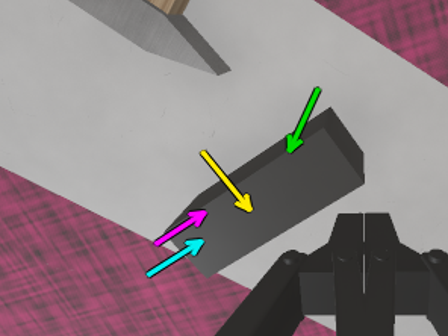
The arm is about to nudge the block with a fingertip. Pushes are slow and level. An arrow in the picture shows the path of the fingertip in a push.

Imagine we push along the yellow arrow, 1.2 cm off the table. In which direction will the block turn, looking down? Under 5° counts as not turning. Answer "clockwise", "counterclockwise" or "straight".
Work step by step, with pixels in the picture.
The push goes from (203, 152) to (249, 209).
In the picture, it goes mostly down.
The center of mass is at (270, 190). Projected to the push's height, it's at (275, 181).
The push's line passes left of the center of mass.
Pushing down, left of the center of mass, turns it counterclockwise.
Answer: counterclockwise
